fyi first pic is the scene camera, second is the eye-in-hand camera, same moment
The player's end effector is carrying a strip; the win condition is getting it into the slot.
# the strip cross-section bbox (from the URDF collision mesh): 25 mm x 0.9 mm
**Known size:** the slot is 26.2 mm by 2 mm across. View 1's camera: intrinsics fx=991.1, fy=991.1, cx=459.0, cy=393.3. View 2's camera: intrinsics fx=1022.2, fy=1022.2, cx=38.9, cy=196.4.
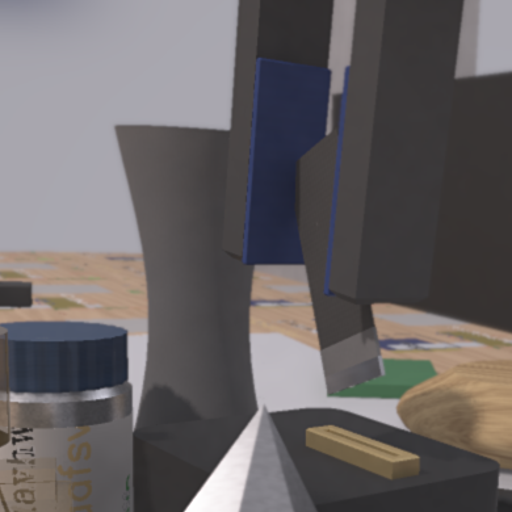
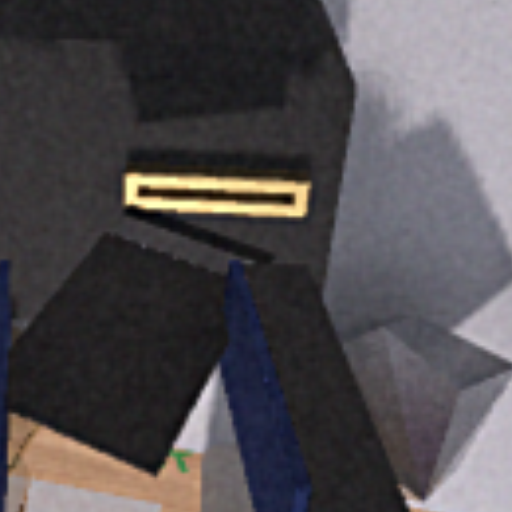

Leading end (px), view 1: [355, 385]
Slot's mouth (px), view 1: [360, 441]
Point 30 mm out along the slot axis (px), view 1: [365, 300]
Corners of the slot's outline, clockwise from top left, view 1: [321, 429], [329, 428], [402, 454], [394, 455]
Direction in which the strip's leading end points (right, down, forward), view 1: [0.19, 0.98, -0.06]
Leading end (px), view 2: [200, 229]
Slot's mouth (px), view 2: [215, 196]
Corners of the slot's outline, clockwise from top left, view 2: [138, 187], [294, 195], [292, 205], [138, 197]
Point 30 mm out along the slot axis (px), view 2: [224, 297]
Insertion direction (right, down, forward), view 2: [0.11, -0.49, 0.86]
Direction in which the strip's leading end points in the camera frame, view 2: [0.45, -0.45, 0.77]
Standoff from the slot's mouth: 11.6 mm
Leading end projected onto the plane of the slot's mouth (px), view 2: [198, 194]
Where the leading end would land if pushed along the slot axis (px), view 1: [353, 438]

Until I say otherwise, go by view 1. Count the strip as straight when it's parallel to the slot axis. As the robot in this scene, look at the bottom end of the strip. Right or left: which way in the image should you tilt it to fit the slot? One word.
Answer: left

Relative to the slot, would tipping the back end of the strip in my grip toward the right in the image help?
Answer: Yes

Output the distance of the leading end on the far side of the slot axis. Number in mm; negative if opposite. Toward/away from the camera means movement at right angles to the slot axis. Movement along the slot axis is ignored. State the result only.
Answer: 2.4

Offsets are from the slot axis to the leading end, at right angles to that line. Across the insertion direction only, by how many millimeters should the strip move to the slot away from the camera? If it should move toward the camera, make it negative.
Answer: -2.4 mm

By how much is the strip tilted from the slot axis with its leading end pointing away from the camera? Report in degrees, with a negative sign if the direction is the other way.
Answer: -16

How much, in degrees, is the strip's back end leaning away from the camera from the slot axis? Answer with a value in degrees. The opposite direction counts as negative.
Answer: 16

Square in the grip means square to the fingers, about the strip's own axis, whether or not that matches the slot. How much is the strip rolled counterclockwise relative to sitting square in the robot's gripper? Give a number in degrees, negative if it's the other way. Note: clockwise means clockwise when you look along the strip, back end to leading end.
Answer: -7

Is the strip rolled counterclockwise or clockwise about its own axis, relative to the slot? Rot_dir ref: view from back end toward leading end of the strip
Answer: Clockwise

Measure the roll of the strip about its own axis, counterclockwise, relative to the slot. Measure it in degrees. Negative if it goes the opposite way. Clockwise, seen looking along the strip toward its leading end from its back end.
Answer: -7

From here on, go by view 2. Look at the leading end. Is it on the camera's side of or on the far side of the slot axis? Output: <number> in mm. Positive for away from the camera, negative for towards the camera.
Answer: -0.5
